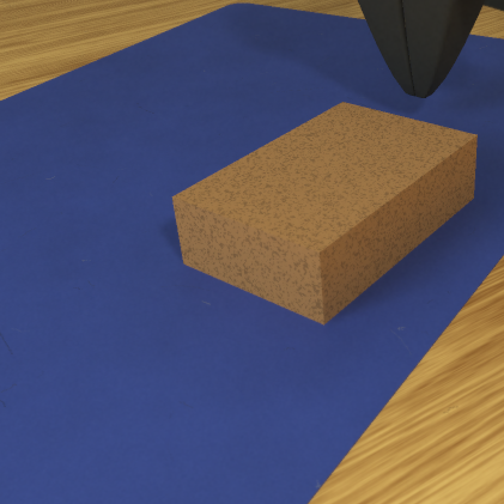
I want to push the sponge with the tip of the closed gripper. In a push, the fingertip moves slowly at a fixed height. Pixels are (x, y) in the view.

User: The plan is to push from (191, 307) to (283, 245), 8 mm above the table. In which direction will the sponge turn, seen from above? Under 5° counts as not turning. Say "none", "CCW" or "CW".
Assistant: none
